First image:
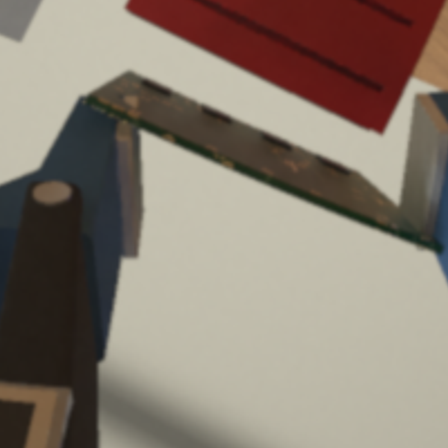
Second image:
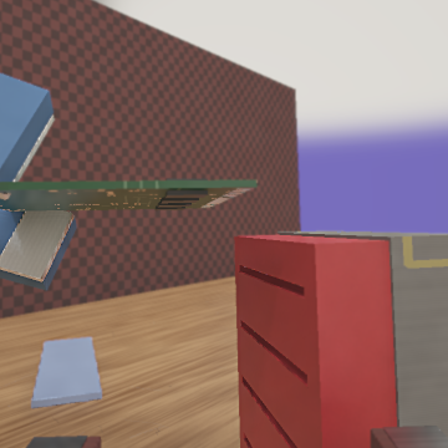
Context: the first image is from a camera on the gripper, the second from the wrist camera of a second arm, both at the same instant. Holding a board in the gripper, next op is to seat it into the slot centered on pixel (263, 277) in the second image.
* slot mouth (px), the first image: (277, 37)

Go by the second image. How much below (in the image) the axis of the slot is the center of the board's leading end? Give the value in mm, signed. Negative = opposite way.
-22
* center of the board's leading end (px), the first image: (244, 125)
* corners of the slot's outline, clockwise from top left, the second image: (238, 265), (302, 287), (302, 296), (239, 271)
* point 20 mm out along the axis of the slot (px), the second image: (191, 281)
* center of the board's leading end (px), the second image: (228, 197)
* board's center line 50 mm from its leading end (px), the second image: (37, 200)

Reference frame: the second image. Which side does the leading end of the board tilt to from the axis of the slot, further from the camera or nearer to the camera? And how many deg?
0 degrees
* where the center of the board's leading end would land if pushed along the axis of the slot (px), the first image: (241, 120)
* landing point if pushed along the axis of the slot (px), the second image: (259, 196)
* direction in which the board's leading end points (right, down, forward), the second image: [0.98, -0.02, 0.20]
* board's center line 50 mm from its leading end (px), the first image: (263, 165)

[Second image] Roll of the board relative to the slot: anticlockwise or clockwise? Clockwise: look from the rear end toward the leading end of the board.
anticlockwise

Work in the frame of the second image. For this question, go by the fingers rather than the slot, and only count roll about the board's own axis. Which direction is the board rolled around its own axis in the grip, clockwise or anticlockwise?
clockwise
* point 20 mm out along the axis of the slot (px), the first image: (287, 39)
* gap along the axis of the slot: 9 mm
